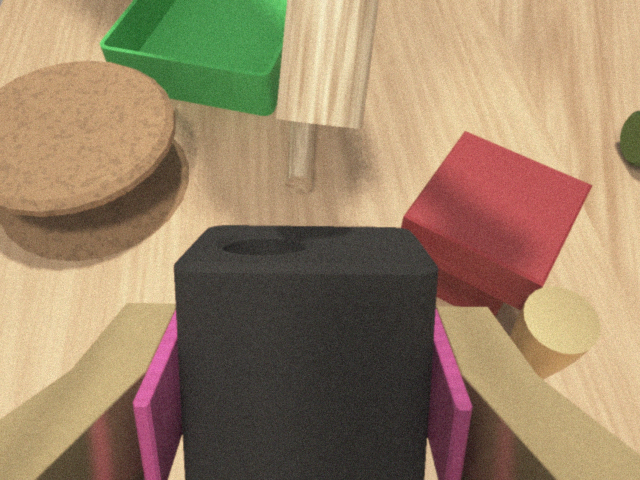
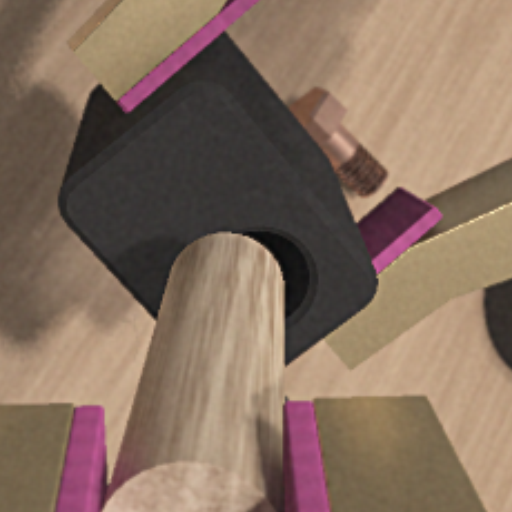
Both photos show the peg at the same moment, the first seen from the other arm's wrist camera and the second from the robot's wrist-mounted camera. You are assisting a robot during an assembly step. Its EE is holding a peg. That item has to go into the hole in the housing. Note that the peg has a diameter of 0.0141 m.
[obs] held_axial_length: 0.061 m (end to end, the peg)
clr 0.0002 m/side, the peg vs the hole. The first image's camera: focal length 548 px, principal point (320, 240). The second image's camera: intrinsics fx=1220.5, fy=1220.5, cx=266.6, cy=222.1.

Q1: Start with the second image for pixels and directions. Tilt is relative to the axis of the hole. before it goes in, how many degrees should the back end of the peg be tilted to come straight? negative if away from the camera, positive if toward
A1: -4°

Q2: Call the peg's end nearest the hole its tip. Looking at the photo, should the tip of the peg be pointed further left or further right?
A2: It should be pointed further left.

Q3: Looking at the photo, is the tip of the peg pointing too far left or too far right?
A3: It's pointing too far right.

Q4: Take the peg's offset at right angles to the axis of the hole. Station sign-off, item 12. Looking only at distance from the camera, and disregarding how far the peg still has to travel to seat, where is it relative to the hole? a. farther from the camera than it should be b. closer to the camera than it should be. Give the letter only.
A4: b

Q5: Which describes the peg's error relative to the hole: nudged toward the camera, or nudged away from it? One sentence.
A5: It's nudged toward the camera.

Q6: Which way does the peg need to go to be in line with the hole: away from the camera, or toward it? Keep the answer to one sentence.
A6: It needs to go away from the camera.

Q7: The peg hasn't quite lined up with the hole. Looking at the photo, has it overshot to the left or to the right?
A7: It has overshot to the left.
